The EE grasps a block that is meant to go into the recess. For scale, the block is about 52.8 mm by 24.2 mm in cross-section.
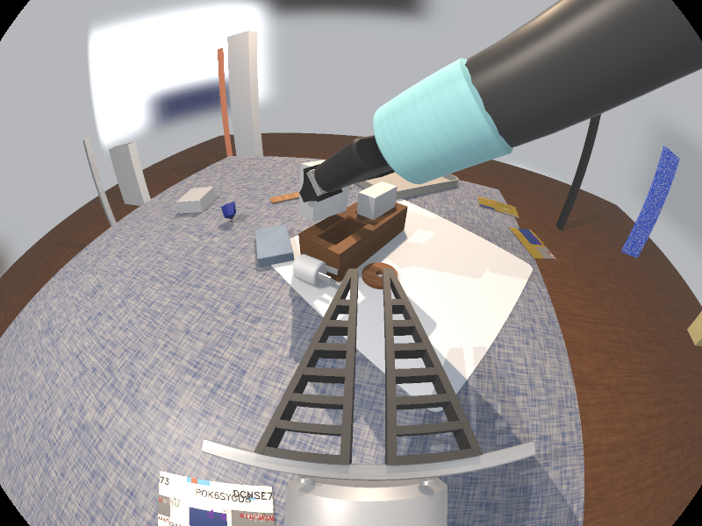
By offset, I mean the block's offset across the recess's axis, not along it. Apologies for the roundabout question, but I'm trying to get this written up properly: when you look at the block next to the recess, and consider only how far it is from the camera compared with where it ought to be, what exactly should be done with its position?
Move it closer to the camera

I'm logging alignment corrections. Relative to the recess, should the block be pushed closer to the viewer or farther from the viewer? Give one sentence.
It should be pushed closer to the viewer.

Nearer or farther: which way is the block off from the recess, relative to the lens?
Farther

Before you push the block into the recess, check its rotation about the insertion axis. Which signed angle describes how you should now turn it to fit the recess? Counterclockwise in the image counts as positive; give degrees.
+4°

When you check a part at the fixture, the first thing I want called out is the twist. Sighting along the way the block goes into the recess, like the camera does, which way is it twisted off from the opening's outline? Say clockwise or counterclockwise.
clockwise

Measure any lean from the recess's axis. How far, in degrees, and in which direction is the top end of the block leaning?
6° to the right

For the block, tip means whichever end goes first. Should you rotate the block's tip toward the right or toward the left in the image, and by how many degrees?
Toward the right, 6°

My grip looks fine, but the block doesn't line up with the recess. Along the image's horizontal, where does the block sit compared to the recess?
To the left of it.

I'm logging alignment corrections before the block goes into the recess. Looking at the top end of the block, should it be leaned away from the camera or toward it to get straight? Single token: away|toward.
toward
